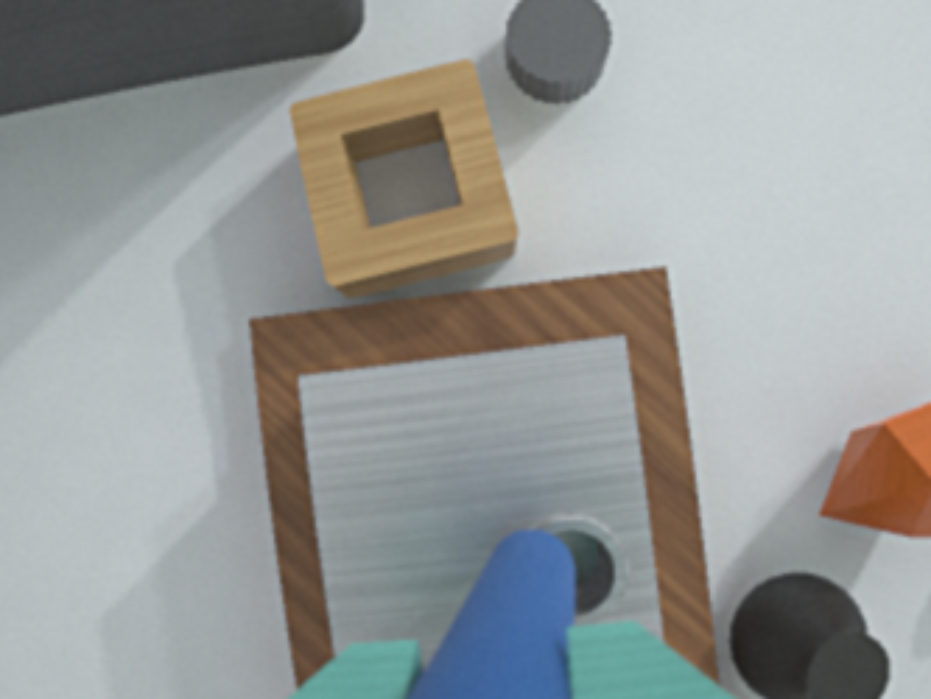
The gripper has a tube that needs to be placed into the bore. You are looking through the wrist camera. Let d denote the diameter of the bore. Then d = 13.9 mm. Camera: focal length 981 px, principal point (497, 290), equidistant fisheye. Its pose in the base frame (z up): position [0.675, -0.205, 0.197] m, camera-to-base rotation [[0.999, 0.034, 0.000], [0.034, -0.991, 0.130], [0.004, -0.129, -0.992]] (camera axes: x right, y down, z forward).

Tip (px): (531, 571)
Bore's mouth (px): (571, 574)
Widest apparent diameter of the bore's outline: 89 px
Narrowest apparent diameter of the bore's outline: 86 px
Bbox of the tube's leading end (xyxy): [488, 529, 574, 613]
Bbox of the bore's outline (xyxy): [526, 530, 615, 617]
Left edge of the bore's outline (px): (526, 574)
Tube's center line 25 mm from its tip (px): (522, 603)
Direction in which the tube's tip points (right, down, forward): [0.08, 0.12, 0.99]
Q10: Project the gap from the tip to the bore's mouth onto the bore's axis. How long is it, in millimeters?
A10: Can't tell exactly when looking along the axis: roughly 0 to 13 mm. A side view would help.
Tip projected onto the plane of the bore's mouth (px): (530, 569)
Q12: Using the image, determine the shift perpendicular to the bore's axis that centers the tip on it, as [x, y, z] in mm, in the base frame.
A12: [6.4, -0.7, 0.0]
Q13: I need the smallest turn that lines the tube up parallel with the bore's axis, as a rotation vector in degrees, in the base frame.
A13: [-1, 5, 0]
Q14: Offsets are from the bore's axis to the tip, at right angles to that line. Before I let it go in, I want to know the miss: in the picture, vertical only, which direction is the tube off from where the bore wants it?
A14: Up
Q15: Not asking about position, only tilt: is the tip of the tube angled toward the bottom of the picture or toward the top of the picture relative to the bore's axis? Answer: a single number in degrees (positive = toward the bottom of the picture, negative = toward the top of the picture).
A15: -1
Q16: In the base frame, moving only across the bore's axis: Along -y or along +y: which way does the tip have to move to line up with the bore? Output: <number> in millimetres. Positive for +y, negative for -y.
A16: -0.7
